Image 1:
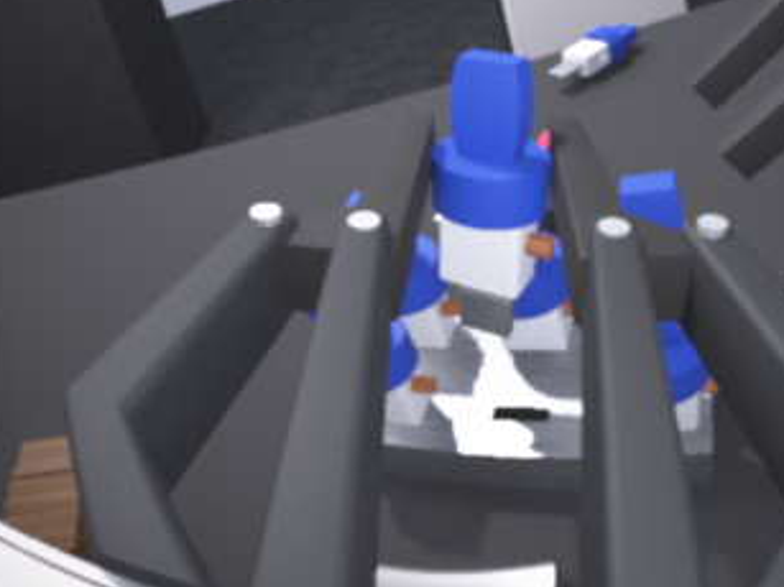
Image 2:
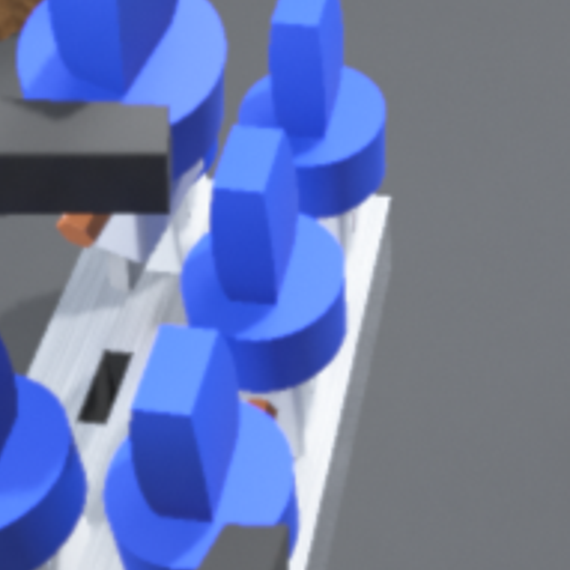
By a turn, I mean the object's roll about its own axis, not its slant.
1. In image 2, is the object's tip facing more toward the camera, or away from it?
Away
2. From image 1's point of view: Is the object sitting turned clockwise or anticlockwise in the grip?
Clockwise
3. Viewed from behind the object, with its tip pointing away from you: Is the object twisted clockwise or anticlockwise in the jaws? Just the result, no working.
Clockwise
